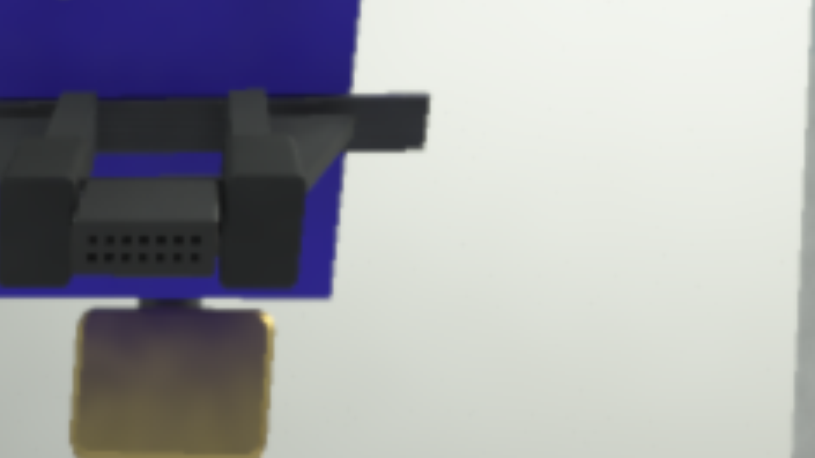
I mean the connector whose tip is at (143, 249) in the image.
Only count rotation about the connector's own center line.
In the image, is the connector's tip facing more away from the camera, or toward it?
Toward
